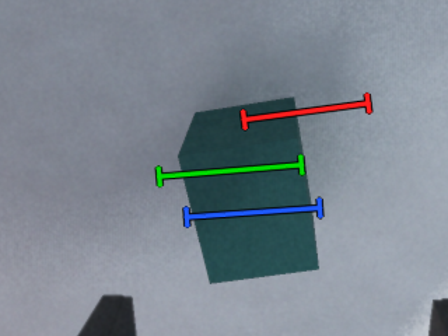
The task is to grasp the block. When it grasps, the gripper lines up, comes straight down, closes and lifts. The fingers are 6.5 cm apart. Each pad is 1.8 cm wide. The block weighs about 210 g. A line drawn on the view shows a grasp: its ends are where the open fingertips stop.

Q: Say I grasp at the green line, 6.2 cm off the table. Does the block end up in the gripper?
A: No
